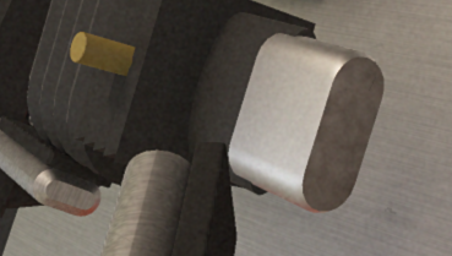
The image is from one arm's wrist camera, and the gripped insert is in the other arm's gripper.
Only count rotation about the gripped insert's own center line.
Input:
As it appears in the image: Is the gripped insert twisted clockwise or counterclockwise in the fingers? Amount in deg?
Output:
counterclockwise, 9°
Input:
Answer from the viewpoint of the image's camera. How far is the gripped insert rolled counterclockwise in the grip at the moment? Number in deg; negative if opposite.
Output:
+9
